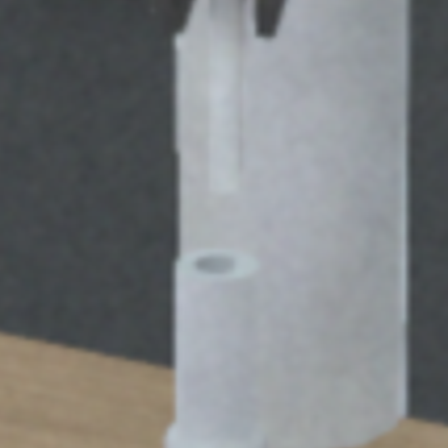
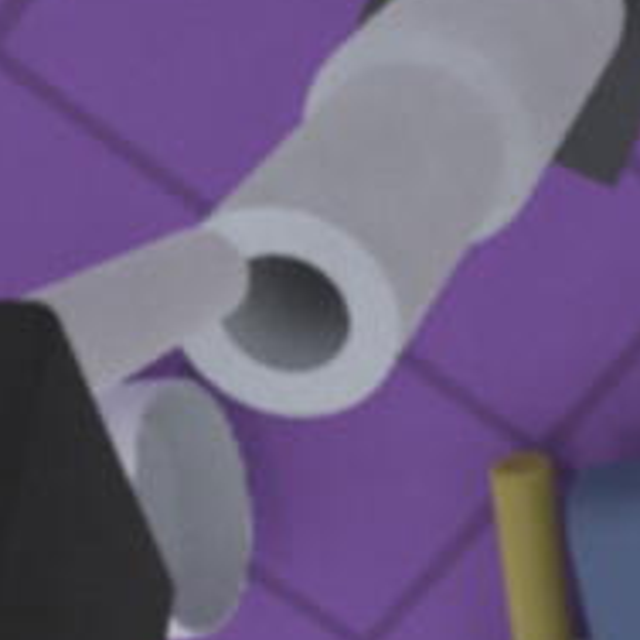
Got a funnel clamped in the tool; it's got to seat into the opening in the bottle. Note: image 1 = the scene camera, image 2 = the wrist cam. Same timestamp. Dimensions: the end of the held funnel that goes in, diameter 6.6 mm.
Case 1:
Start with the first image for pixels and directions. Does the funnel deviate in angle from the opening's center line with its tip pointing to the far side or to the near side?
near side
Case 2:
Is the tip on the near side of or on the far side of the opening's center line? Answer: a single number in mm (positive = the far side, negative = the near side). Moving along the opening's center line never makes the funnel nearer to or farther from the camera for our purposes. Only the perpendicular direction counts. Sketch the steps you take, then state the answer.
The first image: tip at (226, 190), opening at (216, 264)
The second image: tip at (203, 273), opening at (284, 314)
Let g be the gap along the axis, d the offset away from the first image's camera, and s the offset to the right in the first image
s ≈ 1.7 mm
In the first image it looks 13.3 mm out along the axis: 0.92 g + 0.4 d = 13.3
In the second image it looks -4.9 mm across the axis (right is positive): -0.81 d + 0.59 s = -4.9
Solving: g = 11.3 mm, d = 7.3 mm
Final answer: 7.3
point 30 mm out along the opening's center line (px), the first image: (216, 108)
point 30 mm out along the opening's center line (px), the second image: (98, 548)
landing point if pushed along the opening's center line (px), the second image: (266, 205)
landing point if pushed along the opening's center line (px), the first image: (226, 248)
